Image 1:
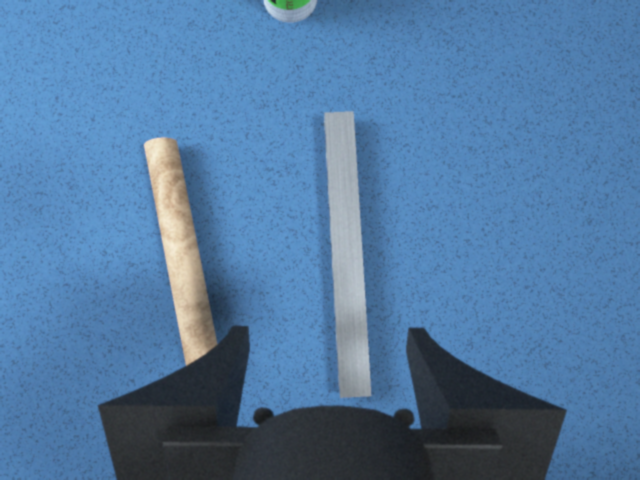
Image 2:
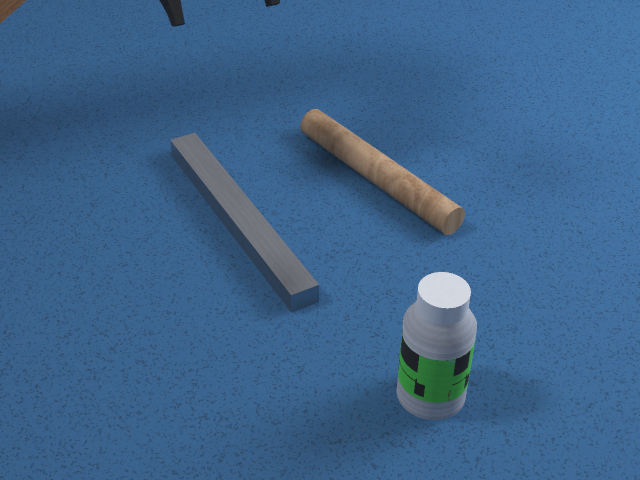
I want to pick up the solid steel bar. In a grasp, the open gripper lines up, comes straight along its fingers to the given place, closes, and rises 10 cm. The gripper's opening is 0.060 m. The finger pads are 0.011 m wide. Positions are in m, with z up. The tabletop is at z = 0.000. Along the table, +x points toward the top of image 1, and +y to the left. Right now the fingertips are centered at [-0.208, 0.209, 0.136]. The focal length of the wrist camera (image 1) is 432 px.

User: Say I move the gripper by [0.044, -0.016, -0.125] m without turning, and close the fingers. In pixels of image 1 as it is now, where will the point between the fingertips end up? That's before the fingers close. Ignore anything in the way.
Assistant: [347, 251]

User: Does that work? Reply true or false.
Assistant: true

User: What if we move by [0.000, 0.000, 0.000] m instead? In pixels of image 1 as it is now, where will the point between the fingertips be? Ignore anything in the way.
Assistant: [327, 337]

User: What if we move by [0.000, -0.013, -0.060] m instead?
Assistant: [351, 324]

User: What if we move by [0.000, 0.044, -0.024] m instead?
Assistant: [226, 331]

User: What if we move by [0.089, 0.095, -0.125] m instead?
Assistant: [185, 185]

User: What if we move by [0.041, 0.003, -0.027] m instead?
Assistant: [318, 237]

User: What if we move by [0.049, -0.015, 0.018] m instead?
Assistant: [371, 201]

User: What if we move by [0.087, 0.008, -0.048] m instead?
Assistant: [310, 154]
